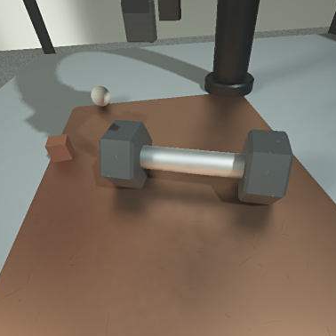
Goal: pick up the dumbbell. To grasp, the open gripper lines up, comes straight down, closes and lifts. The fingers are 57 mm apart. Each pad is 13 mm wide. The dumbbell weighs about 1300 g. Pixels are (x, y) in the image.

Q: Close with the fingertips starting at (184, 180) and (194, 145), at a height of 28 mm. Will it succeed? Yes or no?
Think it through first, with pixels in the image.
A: Way in: clear.
The fingers overlap it by 15 mm from their tips.
Width at the pads: 24 mm
Once gripped, the pads press on it head-on.
Weight: about 1300 g
Center of mass: (191, 161), 2 mm horizontally from the middle of where it's gripped
The pads can hold that.
Answer: Yes
